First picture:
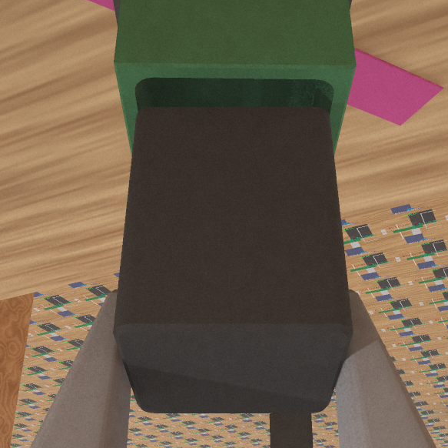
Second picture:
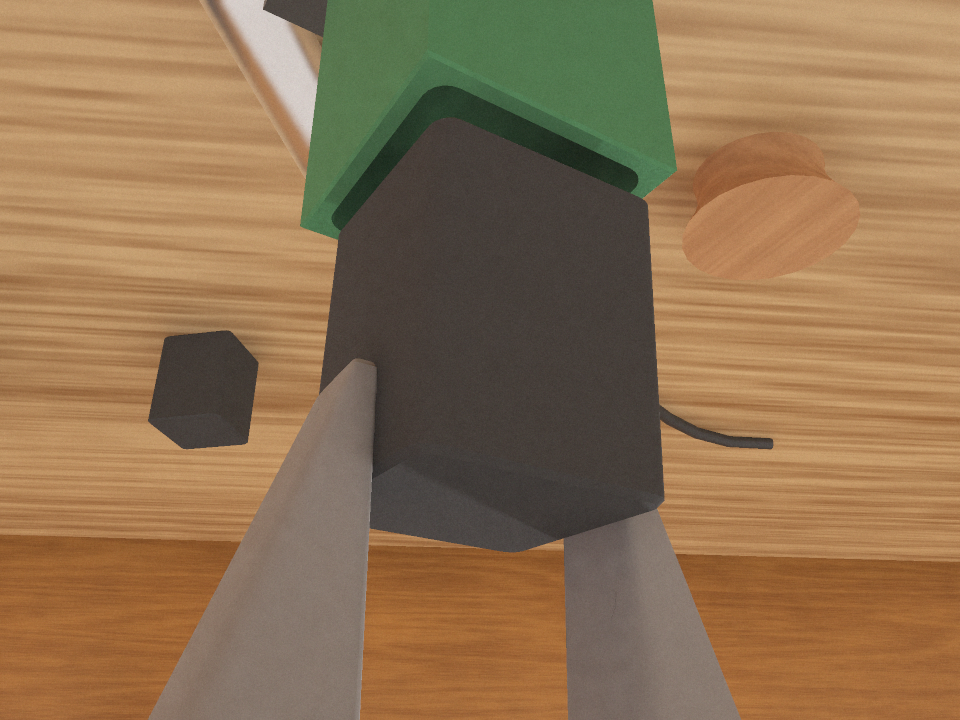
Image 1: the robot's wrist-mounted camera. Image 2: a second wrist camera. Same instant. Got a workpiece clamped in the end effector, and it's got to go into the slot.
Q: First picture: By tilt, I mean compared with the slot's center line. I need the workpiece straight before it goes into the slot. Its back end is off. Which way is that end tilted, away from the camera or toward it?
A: Toward the camera.

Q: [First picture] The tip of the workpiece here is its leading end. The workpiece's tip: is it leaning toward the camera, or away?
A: away

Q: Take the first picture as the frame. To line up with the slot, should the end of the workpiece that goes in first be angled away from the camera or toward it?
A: toward

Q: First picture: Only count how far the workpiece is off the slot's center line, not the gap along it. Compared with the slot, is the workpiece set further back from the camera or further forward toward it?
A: Further back

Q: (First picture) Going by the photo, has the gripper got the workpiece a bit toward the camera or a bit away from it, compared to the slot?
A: A bit away from the camera, 1.7 mm.

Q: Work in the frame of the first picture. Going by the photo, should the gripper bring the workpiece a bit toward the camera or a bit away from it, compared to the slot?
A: A bit toward the camera, 1.7 mm.
